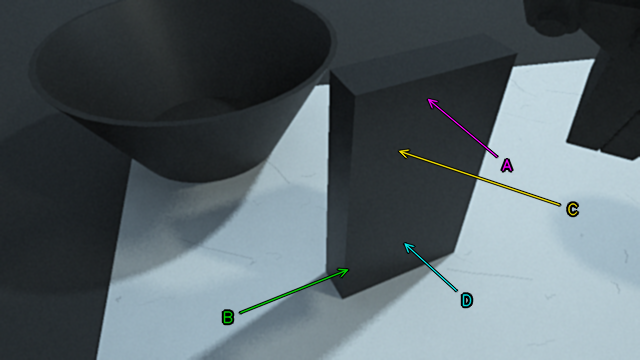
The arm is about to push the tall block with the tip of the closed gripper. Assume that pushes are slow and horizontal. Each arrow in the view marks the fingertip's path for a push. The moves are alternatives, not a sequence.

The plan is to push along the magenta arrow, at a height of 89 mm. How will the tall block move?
It starts to tip over.

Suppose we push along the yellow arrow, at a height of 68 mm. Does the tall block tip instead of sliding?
Yes

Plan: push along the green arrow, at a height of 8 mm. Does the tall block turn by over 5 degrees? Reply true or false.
false
